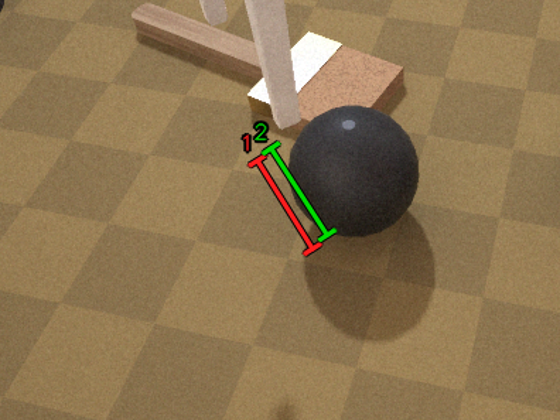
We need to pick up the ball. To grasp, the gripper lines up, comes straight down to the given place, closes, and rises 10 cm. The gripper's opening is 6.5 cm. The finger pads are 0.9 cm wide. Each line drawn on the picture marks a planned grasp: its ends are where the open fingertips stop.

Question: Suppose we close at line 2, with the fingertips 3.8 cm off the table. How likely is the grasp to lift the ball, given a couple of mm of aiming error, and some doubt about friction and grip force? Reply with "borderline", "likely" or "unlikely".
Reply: unlikely
